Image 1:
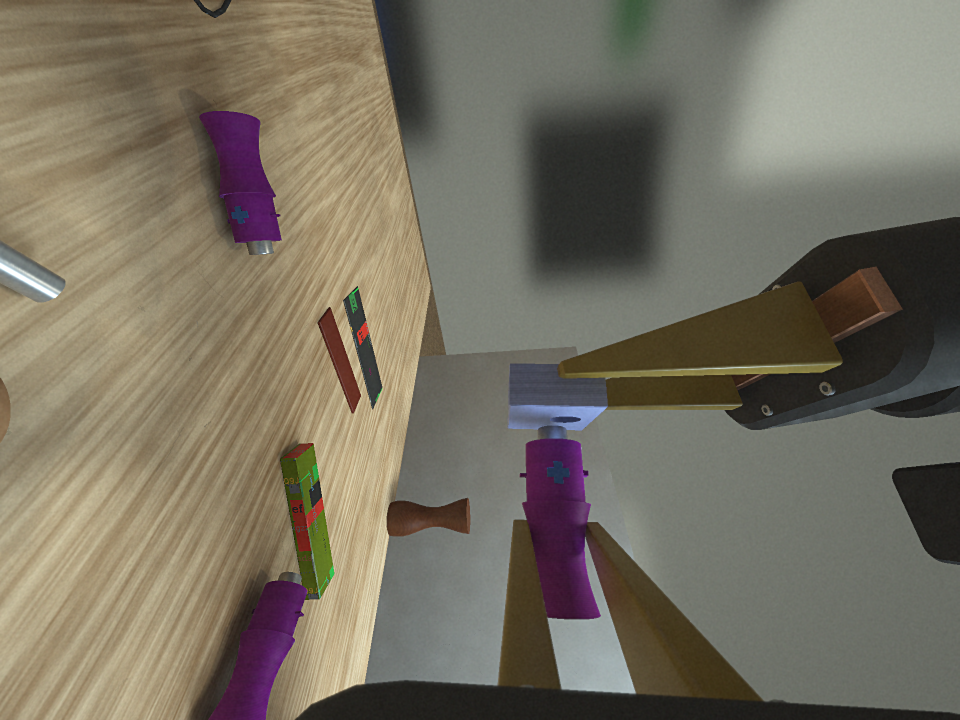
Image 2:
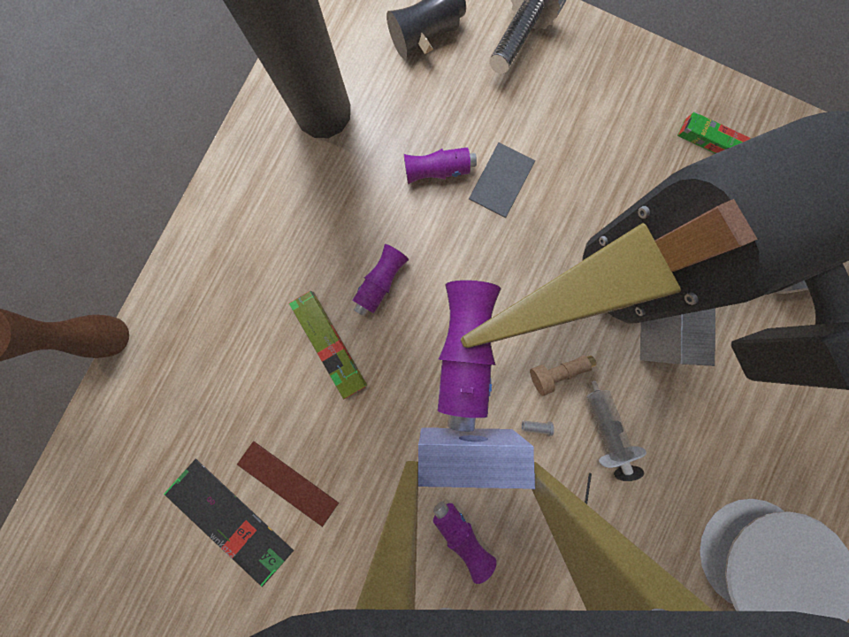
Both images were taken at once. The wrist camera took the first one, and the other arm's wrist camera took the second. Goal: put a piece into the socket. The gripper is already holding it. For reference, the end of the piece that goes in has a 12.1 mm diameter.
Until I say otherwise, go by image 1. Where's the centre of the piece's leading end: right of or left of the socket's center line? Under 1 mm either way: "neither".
left
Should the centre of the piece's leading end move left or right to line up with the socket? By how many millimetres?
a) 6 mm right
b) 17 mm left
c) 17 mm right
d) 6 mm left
a
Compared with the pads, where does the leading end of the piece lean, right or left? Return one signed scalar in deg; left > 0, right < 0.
0.0
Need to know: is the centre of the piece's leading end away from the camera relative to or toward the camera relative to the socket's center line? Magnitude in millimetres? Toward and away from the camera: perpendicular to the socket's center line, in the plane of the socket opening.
away, 4 mm
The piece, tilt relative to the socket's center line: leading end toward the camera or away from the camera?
away
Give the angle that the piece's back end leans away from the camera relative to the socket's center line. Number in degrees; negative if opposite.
-5.0
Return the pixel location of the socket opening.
(565, 419)
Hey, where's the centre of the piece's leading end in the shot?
(552, 429)
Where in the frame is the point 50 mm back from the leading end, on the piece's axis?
(558, 565)
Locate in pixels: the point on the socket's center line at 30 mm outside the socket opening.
(568, 497)
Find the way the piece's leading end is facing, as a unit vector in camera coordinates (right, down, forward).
[0.03, -0.90, 0.43]
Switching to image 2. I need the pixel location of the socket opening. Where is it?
(473, 438)
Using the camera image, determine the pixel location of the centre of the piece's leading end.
(461, 428)
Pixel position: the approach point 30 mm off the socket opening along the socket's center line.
(472, 367)
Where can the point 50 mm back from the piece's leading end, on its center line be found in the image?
(470, 317)
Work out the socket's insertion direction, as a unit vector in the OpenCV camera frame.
[-0.01, 0.99, -0.13]
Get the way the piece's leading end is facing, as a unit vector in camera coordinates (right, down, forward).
[-0.10, 0.99, -0.13]
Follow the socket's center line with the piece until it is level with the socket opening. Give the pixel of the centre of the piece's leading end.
(461, 435)
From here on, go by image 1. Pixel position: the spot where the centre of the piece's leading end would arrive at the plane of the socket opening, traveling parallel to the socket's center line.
(551, 421)
